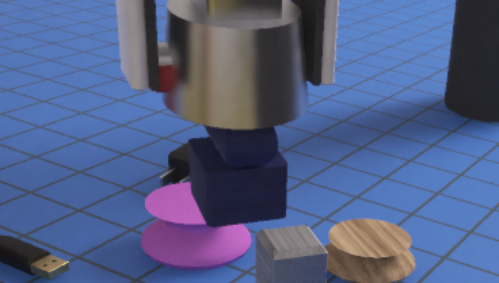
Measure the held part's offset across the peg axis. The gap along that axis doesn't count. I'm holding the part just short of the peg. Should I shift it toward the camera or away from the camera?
I should shift it away from the camera.

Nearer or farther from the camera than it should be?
nearer

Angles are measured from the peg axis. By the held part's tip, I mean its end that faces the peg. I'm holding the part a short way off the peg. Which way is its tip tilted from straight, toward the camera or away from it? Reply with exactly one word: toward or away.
away

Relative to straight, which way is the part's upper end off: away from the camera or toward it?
Its upper end is off toward the camera.

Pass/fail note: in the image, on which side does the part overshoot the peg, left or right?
Left

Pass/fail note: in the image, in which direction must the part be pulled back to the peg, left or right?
Right

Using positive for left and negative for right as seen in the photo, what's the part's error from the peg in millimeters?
+16 mm
